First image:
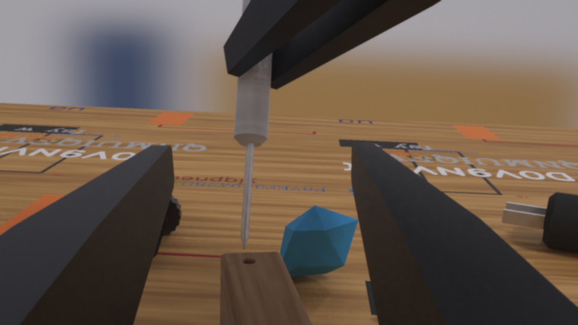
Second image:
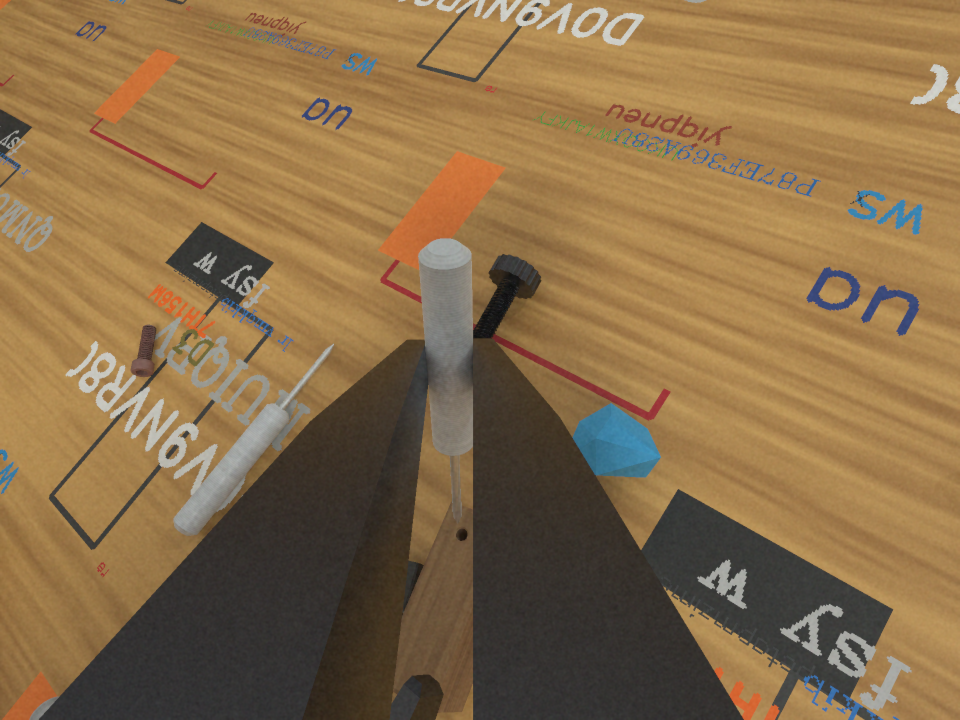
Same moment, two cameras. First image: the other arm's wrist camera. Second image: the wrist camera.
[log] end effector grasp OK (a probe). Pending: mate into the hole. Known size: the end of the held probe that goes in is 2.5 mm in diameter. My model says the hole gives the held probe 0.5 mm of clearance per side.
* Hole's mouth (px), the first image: (248, 261)
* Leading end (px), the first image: (243, 249)
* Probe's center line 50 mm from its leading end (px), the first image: (253, 93)
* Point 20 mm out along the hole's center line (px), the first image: (250, 197)
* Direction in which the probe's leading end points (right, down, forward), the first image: [-0.04, 0.97, -0.24]
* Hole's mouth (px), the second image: (461, 534)
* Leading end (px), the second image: (457, 523)
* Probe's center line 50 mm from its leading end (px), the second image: (451, 396)
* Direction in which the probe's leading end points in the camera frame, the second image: [0.01, 0.77, 0.64]
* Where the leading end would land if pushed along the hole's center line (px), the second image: (460, 525)
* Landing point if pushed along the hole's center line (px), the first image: (243, 258)
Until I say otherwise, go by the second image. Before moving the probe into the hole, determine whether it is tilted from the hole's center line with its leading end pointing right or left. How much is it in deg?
Left, 16°
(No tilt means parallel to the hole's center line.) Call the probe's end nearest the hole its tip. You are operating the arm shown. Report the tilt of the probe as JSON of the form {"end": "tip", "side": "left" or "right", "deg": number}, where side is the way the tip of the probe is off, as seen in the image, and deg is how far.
{"end": "tip", "side": "left", "deg": 16}
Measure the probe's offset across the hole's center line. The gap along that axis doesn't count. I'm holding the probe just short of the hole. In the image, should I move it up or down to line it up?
down
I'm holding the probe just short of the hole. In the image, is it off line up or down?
up
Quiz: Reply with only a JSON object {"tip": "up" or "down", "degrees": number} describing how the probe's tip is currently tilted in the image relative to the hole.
{"tip": "down", "degrees": 22}
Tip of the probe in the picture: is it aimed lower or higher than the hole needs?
lower
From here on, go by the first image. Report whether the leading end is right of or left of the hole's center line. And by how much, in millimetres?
Left, 1.5 mm
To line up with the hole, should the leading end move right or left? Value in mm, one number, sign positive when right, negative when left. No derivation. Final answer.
1.5
